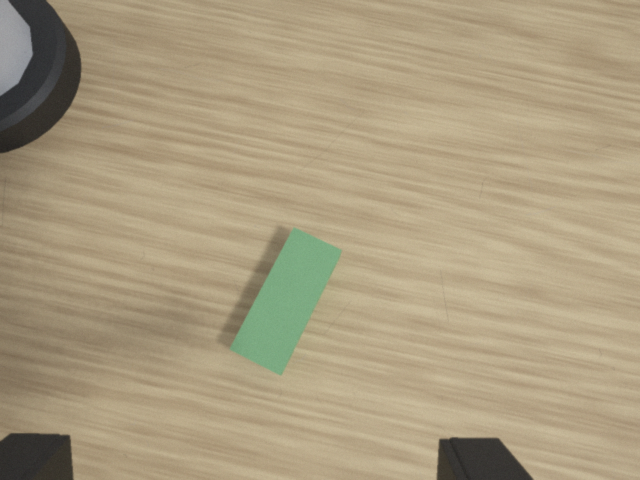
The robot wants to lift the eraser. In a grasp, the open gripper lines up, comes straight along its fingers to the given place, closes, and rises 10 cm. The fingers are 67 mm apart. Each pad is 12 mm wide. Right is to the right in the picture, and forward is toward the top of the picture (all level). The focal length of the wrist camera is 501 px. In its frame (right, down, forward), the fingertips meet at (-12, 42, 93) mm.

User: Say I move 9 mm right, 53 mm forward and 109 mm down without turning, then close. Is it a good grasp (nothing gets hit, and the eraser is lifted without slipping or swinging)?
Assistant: No

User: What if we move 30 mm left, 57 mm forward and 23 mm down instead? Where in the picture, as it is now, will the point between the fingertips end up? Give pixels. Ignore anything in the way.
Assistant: (156, 211)

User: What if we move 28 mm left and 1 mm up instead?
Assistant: (102, 466)

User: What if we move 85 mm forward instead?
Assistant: (268, 64)

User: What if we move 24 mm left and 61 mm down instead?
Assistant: (196, 429)
